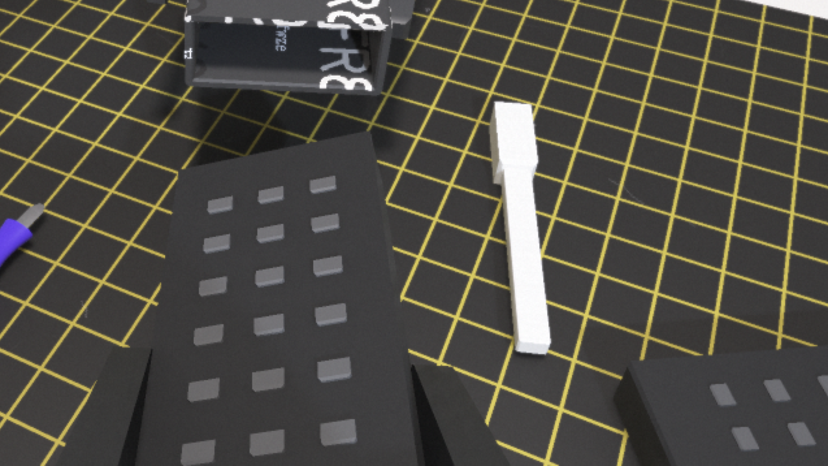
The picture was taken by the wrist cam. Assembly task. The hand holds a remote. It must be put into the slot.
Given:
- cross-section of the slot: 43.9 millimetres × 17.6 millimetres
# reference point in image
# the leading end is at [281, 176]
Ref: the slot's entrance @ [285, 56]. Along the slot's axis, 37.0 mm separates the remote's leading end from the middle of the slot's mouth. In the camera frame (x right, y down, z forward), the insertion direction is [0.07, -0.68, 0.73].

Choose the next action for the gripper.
Swing the remote's back end 11.9 deg further from the camera, pivoting on its leading end. Turn it 17.4 deg clockwise, as seen from its back end. Shift the remote 2 mm nearer to the camera. Then push it straight in.
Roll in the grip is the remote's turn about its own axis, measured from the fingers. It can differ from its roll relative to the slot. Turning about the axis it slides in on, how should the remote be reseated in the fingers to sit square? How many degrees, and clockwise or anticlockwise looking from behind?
17.4 degrees clockwise
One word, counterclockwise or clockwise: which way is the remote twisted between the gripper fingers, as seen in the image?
counterclockwise
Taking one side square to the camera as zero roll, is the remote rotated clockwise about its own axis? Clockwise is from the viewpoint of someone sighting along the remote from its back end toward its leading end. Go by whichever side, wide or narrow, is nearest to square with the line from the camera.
no
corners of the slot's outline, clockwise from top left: [194, 23], [382, 32], [373, 88], [194, 79]
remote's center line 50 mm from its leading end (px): [280, 345]
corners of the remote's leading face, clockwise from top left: [183, 169], [366, 132], [378, 183], [201, 218]
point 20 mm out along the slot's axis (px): [284, 113]
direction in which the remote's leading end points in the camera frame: [0.06, -0.52, 0.85]
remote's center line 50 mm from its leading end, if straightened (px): [277, 383]
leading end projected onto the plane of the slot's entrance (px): [283, 64]
